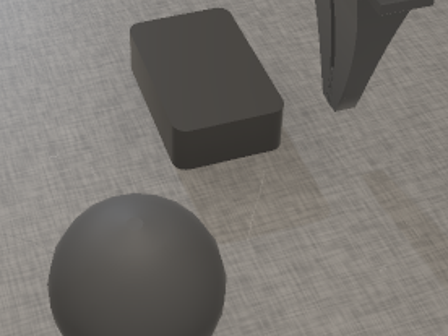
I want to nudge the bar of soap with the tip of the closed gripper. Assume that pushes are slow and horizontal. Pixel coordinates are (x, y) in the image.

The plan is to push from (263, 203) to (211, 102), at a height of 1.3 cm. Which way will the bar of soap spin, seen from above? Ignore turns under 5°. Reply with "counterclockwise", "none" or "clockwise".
none

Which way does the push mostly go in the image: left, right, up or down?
up
